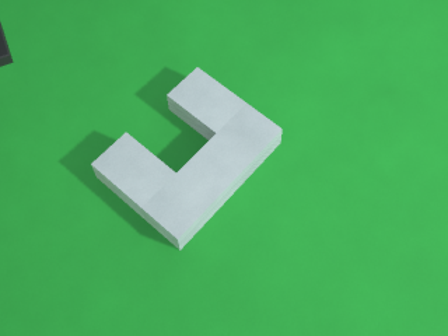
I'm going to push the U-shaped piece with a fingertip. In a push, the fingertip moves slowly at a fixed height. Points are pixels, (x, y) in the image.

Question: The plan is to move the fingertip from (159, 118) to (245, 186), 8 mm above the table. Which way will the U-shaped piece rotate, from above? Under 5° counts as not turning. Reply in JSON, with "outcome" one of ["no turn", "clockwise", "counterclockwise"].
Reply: {"outcome": "clockwise"}
